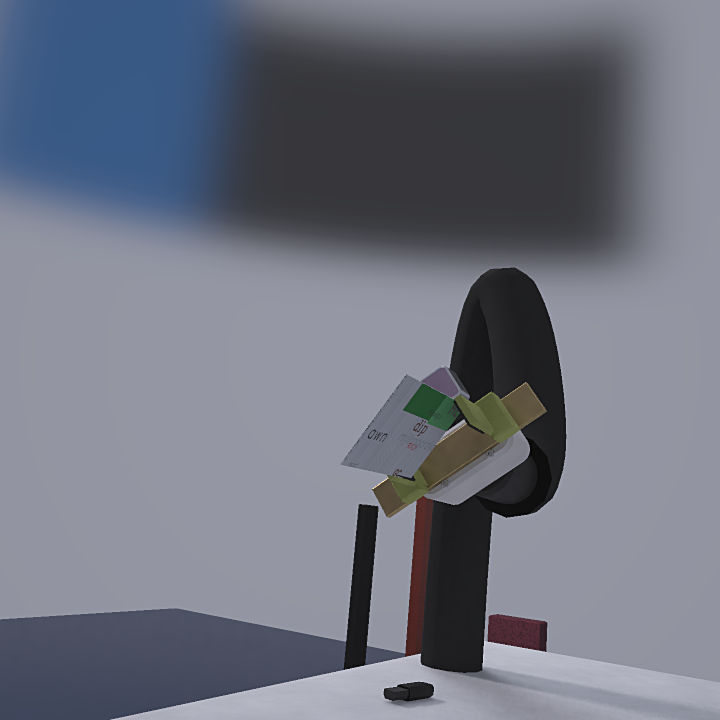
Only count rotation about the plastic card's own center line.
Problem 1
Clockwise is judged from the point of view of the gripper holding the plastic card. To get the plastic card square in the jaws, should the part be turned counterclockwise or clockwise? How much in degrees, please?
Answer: 19 degrees counterclockwise
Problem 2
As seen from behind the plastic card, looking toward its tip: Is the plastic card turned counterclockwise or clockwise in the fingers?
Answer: Clockwise
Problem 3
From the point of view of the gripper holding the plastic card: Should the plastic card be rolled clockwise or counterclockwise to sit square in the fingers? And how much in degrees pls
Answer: 19 degrees counterclockwise
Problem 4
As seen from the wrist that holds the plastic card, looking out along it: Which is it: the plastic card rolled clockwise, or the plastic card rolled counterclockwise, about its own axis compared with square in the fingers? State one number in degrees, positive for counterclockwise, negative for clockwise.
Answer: -19
